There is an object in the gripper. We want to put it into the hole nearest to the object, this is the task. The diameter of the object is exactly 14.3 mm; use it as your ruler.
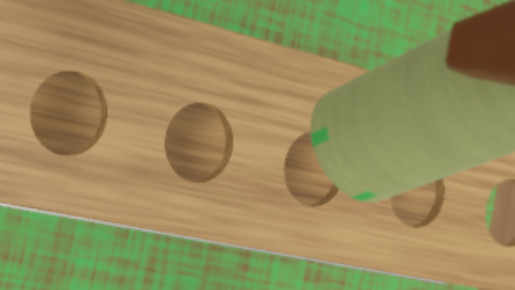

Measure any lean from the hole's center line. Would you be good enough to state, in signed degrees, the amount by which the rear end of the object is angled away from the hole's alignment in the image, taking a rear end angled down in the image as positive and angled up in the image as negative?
-21°
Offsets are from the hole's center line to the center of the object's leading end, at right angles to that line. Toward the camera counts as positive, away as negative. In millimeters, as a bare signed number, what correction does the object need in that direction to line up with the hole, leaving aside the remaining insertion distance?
5.4
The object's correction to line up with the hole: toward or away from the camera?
Toward
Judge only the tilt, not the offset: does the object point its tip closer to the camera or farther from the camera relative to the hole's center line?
Closer
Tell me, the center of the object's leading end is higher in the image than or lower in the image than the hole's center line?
Lower
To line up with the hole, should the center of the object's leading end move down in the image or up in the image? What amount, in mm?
Up, 1.5 mm
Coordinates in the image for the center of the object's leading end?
(354, 145)
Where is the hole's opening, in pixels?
(69, 113)
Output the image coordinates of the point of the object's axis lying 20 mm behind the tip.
(485, 88)
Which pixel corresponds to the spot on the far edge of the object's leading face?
(398, 149)
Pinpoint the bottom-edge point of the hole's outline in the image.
(66, 155)
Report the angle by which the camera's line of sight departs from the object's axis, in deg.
47°
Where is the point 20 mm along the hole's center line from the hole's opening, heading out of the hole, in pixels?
(119, 116)
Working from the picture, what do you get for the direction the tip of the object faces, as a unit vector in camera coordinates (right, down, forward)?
[-0.49, 0.36, 0.80]
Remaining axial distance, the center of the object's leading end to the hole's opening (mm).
71.7 mm
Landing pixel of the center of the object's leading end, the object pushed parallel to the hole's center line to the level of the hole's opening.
(95, 123)
